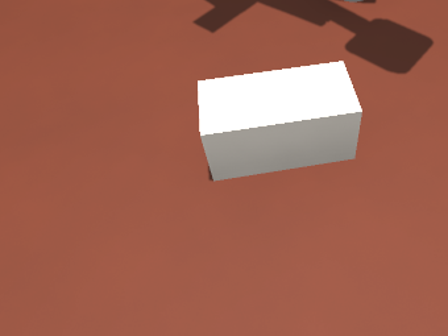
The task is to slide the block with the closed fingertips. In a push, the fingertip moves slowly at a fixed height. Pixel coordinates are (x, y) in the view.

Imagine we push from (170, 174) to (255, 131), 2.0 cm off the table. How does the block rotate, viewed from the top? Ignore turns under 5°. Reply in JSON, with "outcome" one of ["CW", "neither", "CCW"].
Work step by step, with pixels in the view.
In the view, it goes mostly right.
The center of mass is at (278, 121).
The push's line passes through the center of mass.
Pushing right, through the center of mass, slides it with almost no turn.
Answer: {"outcome": "neither"}
